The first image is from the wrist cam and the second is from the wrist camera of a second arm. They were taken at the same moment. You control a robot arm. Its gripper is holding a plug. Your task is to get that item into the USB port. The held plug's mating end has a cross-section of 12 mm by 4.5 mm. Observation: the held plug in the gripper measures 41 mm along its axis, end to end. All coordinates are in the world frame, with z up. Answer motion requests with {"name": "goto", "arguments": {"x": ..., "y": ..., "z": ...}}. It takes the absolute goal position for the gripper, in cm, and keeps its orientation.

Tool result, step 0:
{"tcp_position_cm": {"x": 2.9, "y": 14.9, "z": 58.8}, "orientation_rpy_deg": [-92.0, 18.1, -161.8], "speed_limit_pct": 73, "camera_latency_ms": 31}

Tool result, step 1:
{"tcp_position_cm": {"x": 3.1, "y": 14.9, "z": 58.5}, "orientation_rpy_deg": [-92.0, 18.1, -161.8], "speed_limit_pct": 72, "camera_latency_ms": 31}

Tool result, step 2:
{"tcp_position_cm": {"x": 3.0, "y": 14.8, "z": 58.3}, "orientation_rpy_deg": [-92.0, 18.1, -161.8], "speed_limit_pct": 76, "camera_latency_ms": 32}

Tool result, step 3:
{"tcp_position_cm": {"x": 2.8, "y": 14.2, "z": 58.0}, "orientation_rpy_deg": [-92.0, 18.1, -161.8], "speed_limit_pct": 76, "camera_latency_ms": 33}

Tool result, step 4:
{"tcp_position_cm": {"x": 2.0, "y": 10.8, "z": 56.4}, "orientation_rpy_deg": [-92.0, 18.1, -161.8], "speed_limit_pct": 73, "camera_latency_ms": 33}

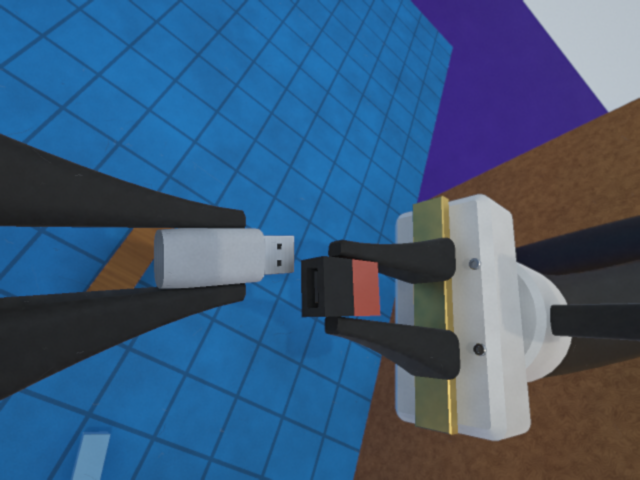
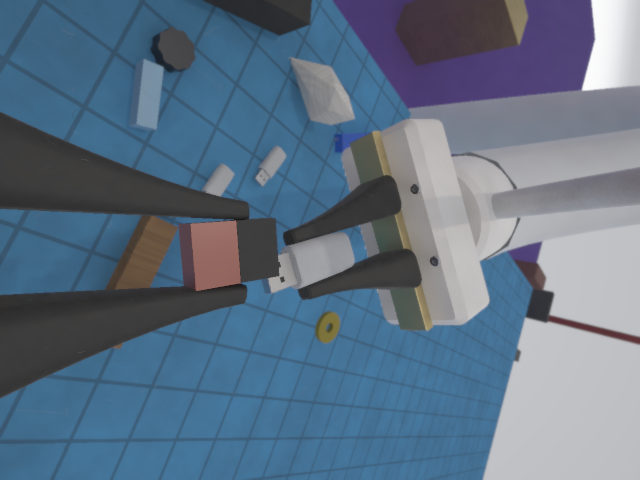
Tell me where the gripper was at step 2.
{"x": 3.0, "y": 14.8, "z": 58.3}

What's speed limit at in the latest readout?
73%

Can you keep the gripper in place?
{"name": "goto", "arguments": {"x": 2.0, "y": 10.8, "z": 56.4}}
